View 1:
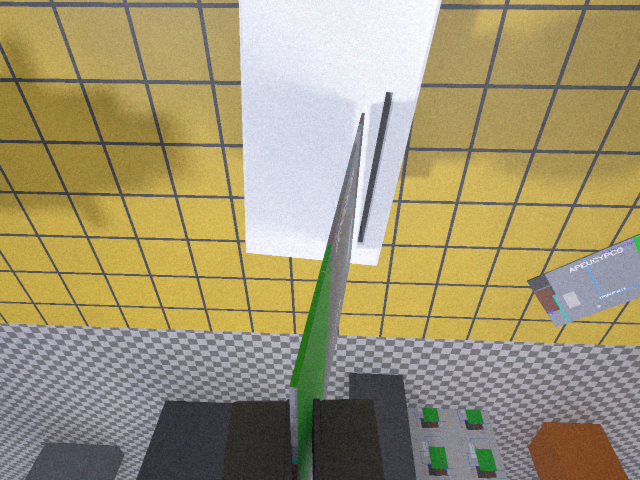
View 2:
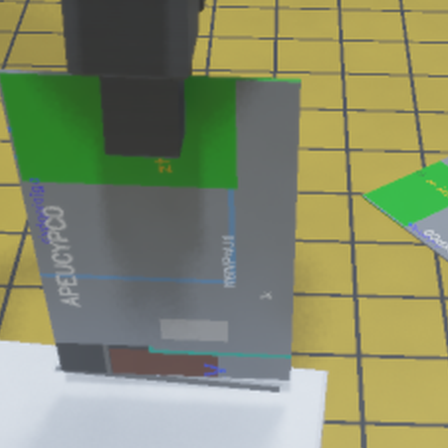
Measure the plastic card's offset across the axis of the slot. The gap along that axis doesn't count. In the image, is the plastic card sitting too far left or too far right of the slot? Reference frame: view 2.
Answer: Right

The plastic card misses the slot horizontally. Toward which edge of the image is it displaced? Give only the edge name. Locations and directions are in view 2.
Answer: right

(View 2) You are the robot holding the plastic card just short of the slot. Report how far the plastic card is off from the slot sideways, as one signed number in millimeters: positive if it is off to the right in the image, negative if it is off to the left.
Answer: +2.2 mm

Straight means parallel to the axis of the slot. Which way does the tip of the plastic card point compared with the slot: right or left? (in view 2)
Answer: Right

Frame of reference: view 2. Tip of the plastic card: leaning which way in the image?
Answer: Right

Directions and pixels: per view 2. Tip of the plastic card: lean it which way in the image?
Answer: Left

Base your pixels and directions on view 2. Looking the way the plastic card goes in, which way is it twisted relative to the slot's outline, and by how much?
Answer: Counterclockwise, 3.8°

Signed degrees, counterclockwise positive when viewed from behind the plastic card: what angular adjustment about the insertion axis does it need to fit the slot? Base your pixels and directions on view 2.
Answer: -3.8

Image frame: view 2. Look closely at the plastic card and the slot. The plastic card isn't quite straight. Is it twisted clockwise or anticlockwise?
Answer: anticlockwise

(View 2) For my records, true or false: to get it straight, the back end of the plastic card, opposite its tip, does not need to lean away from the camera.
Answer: False

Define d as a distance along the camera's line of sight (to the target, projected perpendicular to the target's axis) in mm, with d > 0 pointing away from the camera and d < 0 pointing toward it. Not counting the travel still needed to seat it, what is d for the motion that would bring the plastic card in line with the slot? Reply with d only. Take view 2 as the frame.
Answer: 6.0

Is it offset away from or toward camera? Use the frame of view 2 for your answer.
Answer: Toward
